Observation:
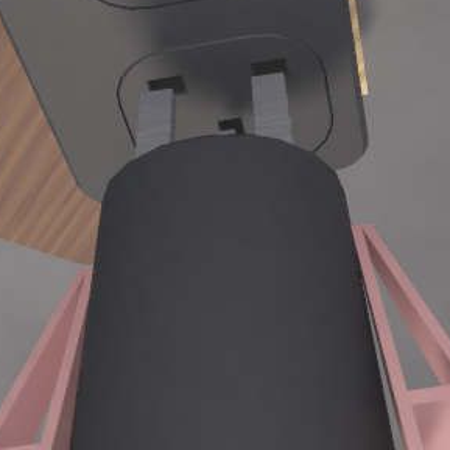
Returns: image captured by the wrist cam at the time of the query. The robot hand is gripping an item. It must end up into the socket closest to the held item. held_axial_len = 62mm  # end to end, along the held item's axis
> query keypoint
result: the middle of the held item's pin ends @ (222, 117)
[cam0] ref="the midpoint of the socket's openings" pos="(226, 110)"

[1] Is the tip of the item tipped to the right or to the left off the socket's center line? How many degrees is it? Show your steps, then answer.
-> Tip at (222, 117)
50 mm back along its center line: (232, 418)
If it were straight, that would be at (231, 404)
The difference has a component of 0.3 px to the left
At about 7.17 px/mm, that's 0.3 / 7.17 = 0.0 mm
Its back end leans asin(0.0 / 50) = 0° that way
Answer: 0 deg
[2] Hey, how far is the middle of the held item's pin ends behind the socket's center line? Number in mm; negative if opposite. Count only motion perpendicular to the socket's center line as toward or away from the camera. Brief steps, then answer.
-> Tip at (222, 117), socket at (226, 110)
Gap along the axis ≈ 6.9 mm
Pushed straight in, it lands at (221, 92)
Its miss has a component of 18.4 px toward the viewer
Scale that way ≈ 3.36 px/mm
Offset = 18.4 / 3.36 = 5.5 mm
Answer: -5.5
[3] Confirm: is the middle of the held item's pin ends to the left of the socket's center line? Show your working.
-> Tip at (222, 117), socket at (226, 110)
Gap along the axis ≈ 6.9 mm
Pushed straight in, it lands at (221, 92)
Its miss has a component of 4.7 px to the left
Scale that way ≈ 4.63 px/mm
Offset = 4.7 / 4.63 = 1.0 mm
Answer: Yes
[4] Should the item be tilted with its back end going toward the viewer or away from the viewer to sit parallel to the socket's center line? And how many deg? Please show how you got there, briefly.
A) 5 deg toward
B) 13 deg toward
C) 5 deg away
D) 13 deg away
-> If it were straight, the item would be seen about 48° from end-on
It's seen about 53° from end-on
Its back end leans 53 - 48 = 5° away from the viewer, so its tip points toward the viewer
Answer: A
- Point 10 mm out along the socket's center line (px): (228, 148)
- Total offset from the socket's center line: 5.6 mm
